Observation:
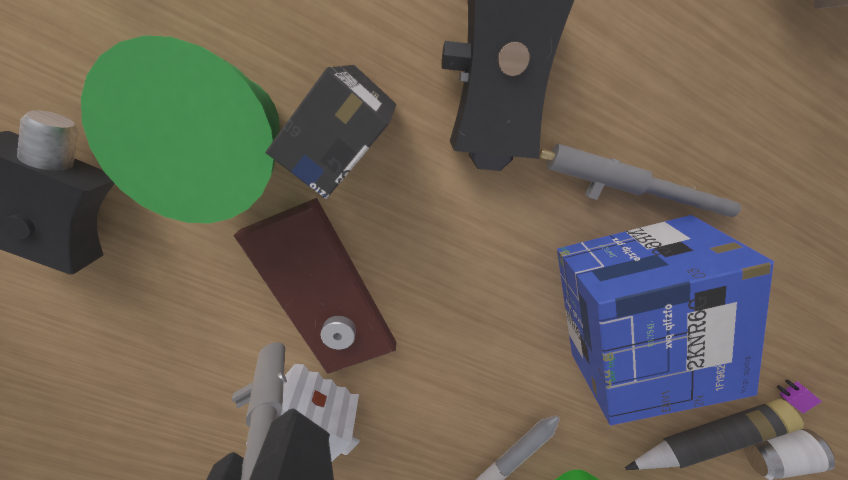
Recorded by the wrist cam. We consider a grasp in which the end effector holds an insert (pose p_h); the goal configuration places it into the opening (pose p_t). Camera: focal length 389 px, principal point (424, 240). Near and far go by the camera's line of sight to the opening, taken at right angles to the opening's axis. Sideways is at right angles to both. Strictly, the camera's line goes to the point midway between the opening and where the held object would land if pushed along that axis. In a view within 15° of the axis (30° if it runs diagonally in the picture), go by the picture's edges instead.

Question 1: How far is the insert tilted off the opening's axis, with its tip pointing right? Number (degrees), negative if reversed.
-10
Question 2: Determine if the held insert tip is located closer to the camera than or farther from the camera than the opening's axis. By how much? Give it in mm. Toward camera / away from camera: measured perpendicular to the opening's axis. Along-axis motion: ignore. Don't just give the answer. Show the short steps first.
Tip at (272, 346), opening at (337, 336)
Gap along the axis ≈ 18.9 mm
Pushed straight in, it lands at (286, 317)
Its miss has a component of 3.3 px closer to the camera
Scale that way ≈ 1.83 px/mm
Offset = 3.3 / 1.83 = 1.8 mm
Final answer: Closer, 1.8 mm
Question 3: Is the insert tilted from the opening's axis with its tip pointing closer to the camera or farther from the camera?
Farther
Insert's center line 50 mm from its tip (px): (262, 426)
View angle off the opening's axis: 40 degrees
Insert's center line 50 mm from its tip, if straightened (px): (212, 469)
